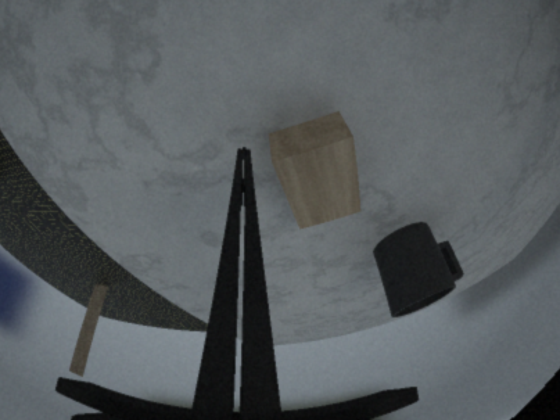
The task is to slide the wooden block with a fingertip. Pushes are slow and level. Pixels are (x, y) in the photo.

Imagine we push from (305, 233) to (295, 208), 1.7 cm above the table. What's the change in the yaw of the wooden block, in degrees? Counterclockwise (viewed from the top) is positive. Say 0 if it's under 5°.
-17

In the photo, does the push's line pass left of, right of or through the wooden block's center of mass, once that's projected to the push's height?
Left of it

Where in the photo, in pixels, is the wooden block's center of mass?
(319, 176)

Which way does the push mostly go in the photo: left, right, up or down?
up
